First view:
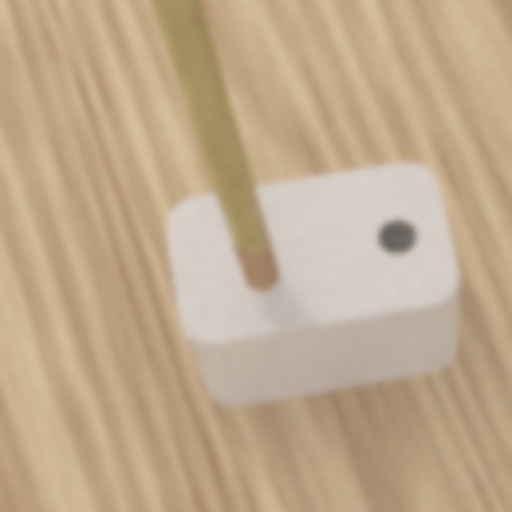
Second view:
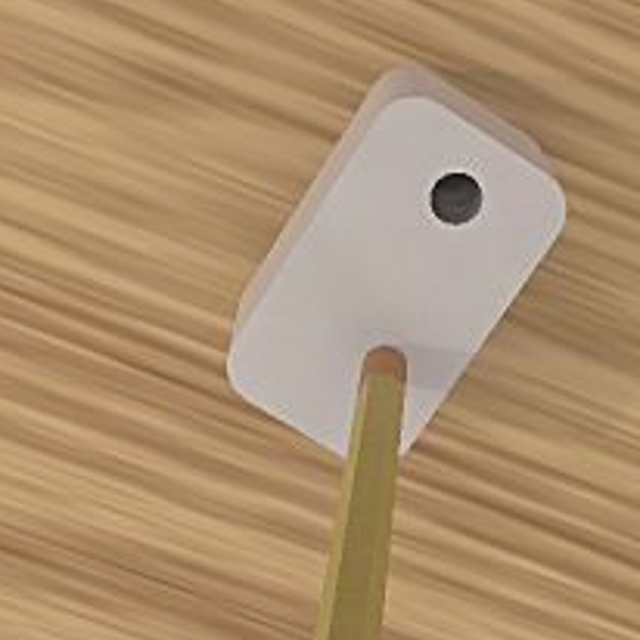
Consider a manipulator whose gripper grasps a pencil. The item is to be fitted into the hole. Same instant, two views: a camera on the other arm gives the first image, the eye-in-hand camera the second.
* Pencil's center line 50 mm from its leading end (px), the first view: x=213, y=119
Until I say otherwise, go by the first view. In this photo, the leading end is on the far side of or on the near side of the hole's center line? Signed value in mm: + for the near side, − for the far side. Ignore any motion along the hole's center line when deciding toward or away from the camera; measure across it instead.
6
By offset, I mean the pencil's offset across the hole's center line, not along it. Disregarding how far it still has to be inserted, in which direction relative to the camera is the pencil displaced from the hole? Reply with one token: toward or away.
toward
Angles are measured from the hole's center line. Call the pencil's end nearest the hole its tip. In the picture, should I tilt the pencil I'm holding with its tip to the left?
Yes
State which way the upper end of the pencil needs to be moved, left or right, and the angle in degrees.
Right, 2 degrees
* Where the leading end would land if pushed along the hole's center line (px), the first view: x=264, y=282
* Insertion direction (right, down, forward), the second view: [0.02, -0.42, 0.91]
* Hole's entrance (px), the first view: x=397, y=236
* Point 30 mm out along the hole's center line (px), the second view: x=468, y=247
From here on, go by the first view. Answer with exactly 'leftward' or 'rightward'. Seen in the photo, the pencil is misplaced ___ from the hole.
leftward
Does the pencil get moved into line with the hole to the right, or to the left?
right
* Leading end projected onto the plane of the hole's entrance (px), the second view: x=385, y=361
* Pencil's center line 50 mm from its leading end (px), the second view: x=369, y=481
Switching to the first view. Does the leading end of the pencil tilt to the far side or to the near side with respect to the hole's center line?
Near side
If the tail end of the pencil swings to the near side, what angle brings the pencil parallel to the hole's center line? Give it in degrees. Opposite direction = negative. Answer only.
3
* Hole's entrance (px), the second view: x=456, y=198
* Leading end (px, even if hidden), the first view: x=263, y=278
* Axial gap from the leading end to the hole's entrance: 2 mm
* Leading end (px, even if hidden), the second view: x=385, y=364
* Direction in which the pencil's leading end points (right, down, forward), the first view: [0.03, 0.39, 0.92]
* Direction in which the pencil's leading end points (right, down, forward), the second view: [0.08, -0.42, 0.90]
